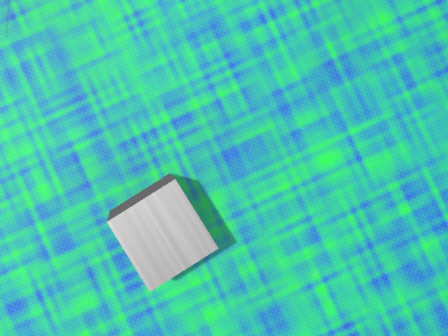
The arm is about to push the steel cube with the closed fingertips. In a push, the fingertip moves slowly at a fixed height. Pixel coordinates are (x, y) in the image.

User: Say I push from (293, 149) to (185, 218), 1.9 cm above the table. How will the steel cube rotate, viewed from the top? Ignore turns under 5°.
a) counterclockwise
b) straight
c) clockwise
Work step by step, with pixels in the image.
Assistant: In the image, it goes mostly left.
The center of mass is at (160, 228). Projected to the push's height, it's at (161, 232).
The push's line passes through the center of mass.
Pushing left, through the center of mass, slides it with almost no turn.
Answer: b
